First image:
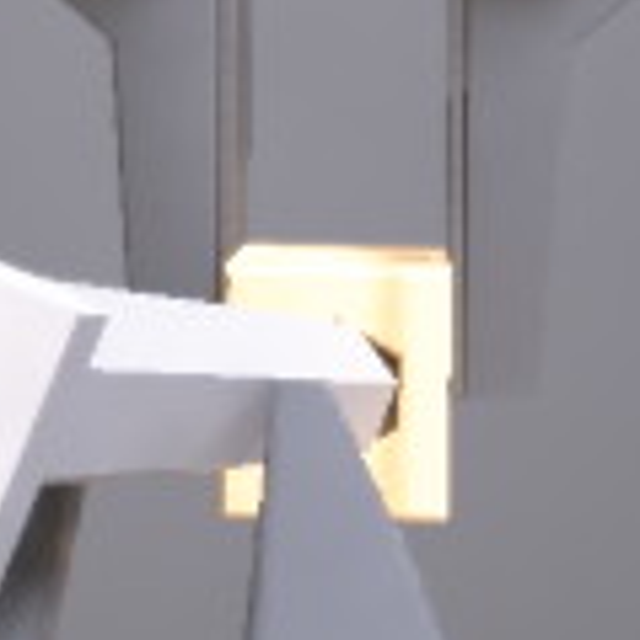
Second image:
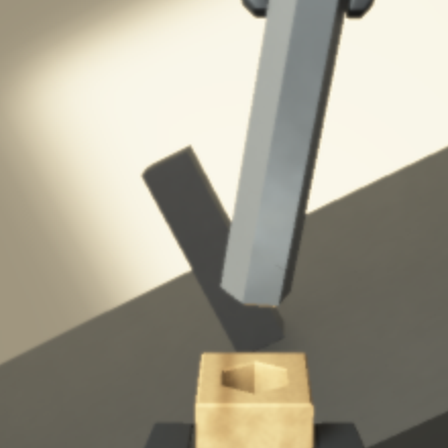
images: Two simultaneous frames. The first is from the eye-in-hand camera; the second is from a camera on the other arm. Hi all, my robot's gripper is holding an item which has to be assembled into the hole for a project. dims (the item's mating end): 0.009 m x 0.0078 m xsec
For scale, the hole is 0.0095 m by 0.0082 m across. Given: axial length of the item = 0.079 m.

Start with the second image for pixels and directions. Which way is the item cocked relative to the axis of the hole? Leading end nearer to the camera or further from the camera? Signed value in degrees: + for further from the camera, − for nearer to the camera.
+6
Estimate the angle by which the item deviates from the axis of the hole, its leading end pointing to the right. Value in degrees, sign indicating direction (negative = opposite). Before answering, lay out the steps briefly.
Leading end at (255, 293)
30 mm back along its center line: (297, 63)
If it were straight, that would be at (255, 55)
The difference has a component of 41.3 px to the right
At about 8.58 px/mm, that's 41.3 / 8.58 = 4.8 mm
Its back end leans asin(4.8 / 30) = 9° that way, so its leading end points to the left
Final answer: -9
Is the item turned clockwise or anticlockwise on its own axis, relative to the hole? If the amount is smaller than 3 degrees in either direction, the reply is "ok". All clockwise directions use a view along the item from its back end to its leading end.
Clockwise
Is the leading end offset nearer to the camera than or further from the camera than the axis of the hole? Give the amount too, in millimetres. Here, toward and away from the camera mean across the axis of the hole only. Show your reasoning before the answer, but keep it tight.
Leading end at (255, 293), hole at (254, 376)
Gap along the axis ≈ 12.4 mm
Pushed straight in, it lands at (255, 381)
Its miss has a component of 4.4 px nearer to the camera
Scale that way ≈ 3.27 px/mm
Offset = 4.4 / 3.27 = 1.3 mm
Final answer: Nearer, 1.3 mm
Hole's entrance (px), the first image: (334, 393)
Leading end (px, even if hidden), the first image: (327, 393)
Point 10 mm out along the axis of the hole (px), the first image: (329, 411)
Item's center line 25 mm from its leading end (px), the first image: (238, 391)
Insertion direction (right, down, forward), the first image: [0.00, 0.14, 0.99]
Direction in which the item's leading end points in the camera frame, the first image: [0.16, 0.25, 0.96]
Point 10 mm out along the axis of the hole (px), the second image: (254, 307)
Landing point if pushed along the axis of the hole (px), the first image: (333, 372)
